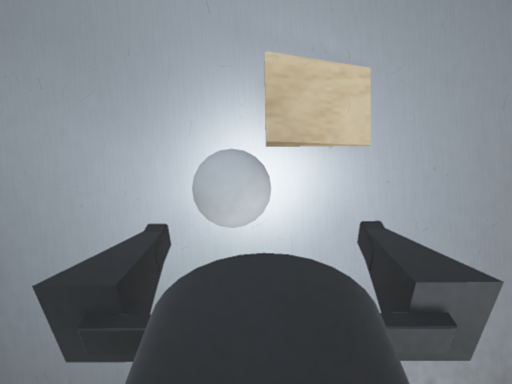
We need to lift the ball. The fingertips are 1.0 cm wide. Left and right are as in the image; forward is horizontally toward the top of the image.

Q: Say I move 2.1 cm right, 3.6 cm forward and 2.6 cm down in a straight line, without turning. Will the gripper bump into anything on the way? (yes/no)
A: yes
